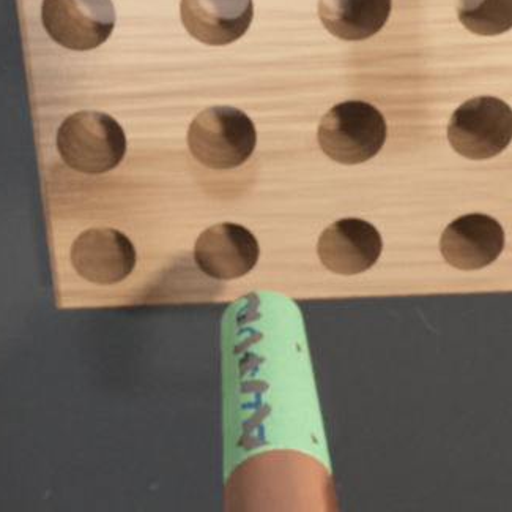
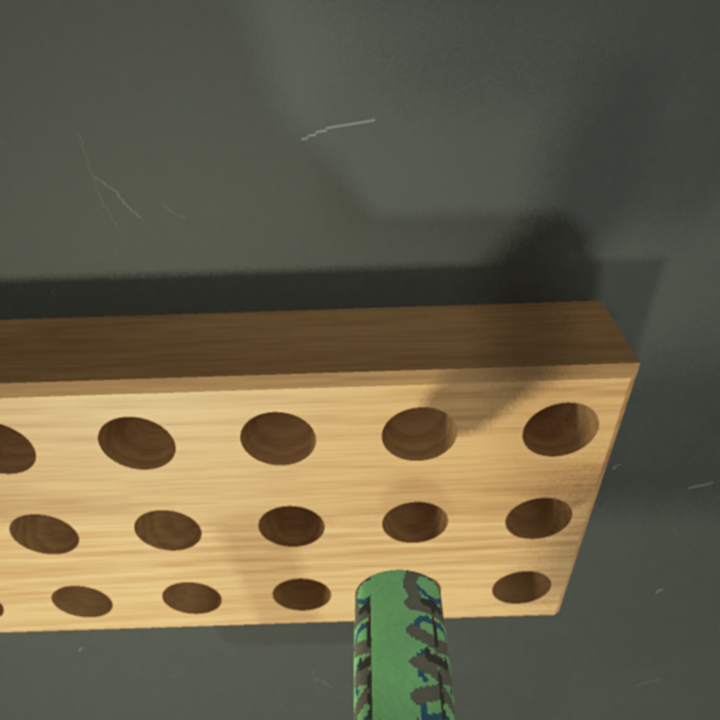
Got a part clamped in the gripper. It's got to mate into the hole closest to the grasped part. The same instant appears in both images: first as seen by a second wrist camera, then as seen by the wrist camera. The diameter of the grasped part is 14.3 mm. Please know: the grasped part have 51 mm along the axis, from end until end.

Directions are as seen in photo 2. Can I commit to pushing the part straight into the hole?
Not yet. Shift the part 6.9 mm to the right and 5.8 mm toward the viewer. Then slide it straight in.
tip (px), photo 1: (261, 322)
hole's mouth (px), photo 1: (226, 251)
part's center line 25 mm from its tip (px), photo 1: (275, 458)
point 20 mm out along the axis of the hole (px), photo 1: (226, 313)
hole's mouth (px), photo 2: (419, 435)
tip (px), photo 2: (397, 593)
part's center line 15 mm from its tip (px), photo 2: (402, 685)
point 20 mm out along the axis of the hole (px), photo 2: (430, 517)
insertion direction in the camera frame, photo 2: [-0.02, -0.62, 0.79]
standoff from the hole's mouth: 30.4 mm
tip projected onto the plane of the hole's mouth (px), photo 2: (387, 458)
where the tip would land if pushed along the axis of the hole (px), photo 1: (253, 225)

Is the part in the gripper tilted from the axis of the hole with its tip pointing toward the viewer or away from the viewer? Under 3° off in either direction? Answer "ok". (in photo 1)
ok

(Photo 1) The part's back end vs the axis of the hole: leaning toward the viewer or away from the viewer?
away
